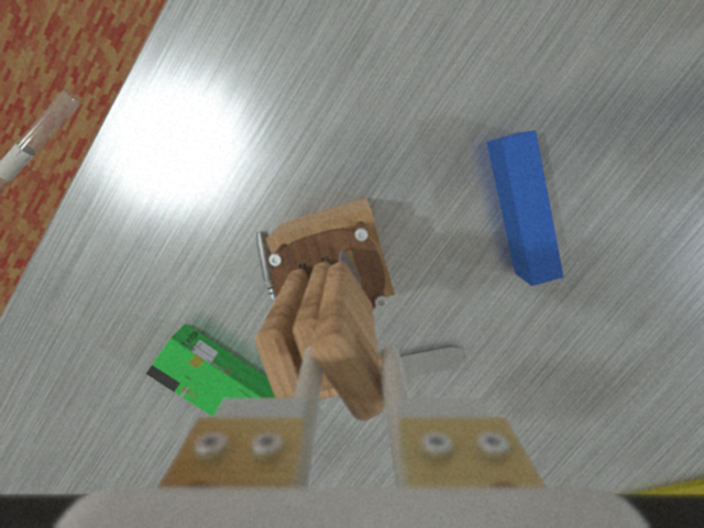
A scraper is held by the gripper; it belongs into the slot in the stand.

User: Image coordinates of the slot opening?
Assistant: (353, 268)
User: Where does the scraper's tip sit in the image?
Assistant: (350, 261)
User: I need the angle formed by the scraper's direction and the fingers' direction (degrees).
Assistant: 0°
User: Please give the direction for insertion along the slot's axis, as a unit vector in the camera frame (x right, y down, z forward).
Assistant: [0.00, -0.23, 0.97]
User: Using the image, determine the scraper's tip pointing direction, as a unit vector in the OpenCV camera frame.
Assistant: [0.00, -0.23, 0.97]
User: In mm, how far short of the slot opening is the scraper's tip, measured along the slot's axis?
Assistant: Hard to tell when looking along the axis: about 0 to 3 mm. A side view would help.
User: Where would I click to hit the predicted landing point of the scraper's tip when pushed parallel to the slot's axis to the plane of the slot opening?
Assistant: (350, 261)
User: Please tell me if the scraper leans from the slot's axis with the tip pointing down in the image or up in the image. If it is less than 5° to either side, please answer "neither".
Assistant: neither
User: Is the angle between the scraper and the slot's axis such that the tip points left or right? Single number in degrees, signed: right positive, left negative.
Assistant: 0
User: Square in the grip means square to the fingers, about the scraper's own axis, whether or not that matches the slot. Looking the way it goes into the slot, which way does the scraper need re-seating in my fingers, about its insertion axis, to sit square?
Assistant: Clockwise
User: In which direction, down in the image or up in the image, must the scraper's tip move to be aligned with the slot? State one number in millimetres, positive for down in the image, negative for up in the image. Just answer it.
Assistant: 4
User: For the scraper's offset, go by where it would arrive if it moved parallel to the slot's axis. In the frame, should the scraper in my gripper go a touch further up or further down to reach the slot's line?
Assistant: down
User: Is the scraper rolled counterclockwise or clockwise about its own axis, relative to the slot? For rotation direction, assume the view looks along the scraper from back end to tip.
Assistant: Counterclockwise
